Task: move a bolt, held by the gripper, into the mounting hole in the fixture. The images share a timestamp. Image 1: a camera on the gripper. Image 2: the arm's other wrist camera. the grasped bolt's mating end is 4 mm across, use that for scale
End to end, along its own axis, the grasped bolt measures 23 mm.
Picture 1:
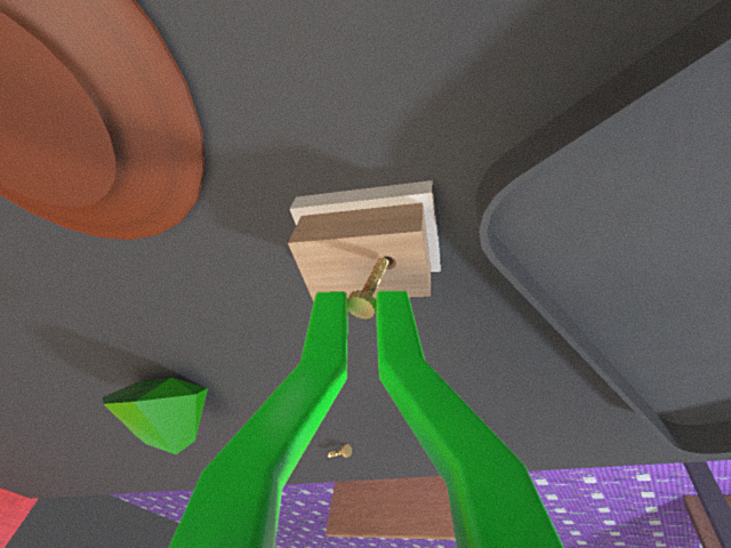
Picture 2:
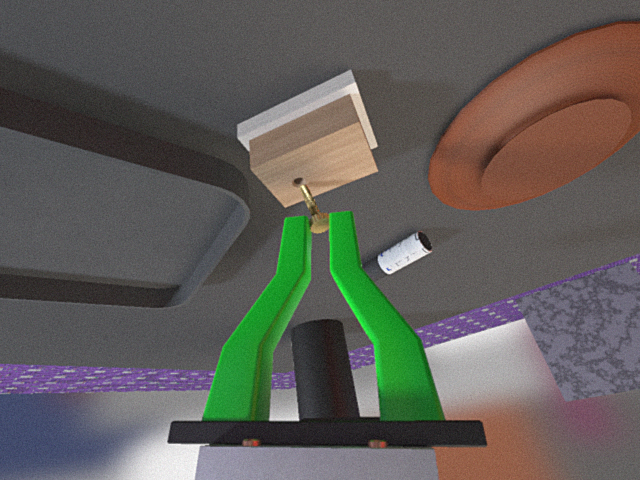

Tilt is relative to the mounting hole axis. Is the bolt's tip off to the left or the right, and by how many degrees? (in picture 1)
The right, 12°
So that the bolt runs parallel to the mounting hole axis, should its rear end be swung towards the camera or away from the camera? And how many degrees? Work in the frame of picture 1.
Towards, 1 deg
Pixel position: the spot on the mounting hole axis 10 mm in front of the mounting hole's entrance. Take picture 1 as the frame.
(384, 282)
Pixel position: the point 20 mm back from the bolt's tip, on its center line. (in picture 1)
(363, 301)
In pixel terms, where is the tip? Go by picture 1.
(383, 261)
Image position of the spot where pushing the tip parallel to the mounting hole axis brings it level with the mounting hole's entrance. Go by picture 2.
(303, 184)
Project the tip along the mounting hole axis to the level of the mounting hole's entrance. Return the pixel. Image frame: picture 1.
(383, 258)
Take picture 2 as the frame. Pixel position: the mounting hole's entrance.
(299, 182)
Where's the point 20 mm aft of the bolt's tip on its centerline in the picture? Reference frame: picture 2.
(319, 220)
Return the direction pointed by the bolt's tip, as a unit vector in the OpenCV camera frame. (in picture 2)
[-0.35, -0.77, 0.53]
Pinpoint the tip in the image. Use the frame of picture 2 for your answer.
(303, 187)
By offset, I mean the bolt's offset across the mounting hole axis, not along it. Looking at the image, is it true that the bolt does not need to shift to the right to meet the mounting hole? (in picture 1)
No
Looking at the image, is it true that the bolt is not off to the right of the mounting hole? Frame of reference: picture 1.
Yes
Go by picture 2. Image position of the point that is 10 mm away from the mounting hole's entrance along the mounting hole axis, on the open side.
(301, 200)
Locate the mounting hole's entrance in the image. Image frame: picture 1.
(387, 262)
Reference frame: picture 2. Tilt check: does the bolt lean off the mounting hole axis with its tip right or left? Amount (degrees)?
Left, 12 deg
